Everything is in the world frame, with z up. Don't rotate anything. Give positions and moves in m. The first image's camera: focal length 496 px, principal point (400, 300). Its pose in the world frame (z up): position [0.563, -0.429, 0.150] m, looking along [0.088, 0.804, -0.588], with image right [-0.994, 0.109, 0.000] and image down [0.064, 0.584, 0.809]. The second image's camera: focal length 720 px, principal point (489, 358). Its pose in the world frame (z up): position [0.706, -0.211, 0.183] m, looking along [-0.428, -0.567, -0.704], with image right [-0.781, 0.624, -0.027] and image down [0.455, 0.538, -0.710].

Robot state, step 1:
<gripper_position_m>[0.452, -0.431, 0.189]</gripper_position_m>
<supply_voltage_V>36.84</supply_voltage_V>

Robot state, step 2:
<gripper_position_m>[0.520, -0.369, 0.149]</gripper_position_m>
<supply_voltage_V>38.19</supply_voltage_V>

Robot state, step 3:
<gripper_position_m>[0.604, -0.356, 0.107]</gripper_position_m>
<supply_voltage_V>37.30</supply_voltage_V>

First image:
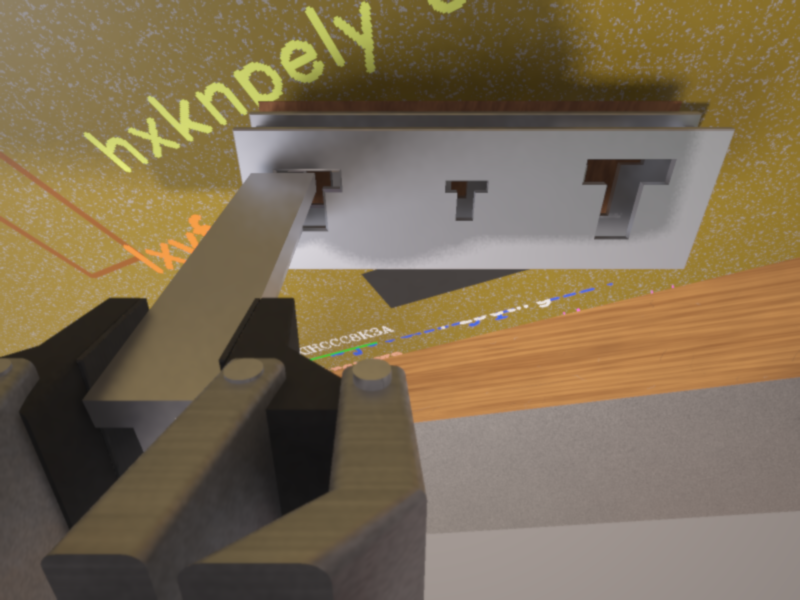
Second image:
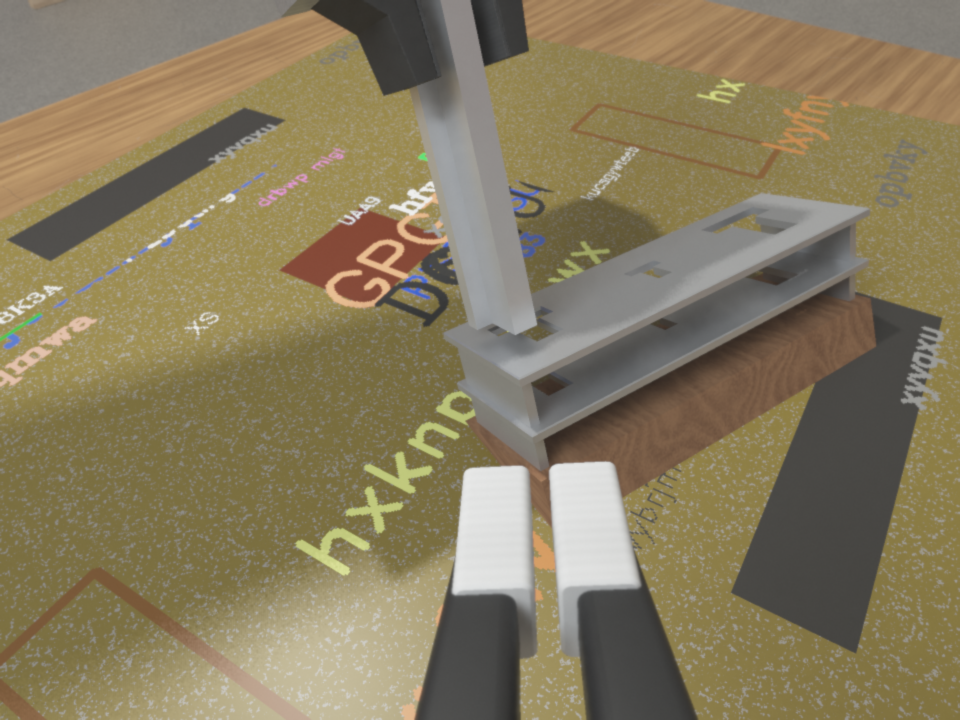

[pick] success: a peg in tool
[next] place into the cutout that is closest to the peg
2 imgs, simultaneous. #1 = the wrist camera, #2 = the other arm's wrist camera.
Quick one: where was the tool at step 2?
[0.520, -0.369, 0.149]

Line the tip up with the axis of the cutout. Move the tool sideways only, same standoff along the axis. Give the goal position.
[0.598, -0.354, 0.107]
